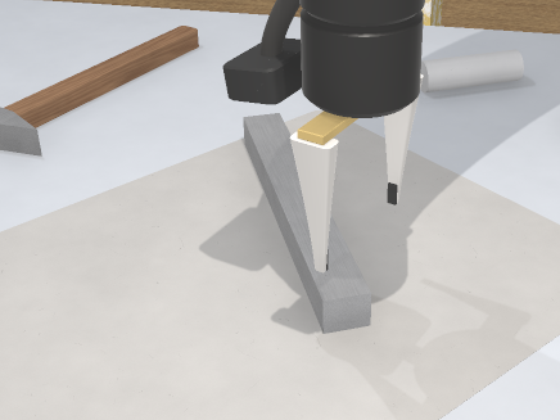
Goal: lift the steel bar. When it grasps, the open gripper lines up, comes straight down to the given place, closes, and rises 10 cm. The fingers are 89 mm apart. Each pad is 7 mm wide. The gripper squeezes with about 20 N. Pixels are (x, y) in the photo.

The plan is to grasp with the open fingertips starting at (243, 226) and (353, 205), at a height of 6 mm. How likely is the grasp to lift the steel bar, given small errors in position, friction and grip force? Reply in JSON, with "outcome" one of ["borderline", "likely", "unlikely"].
{"outcome": "borderline"}
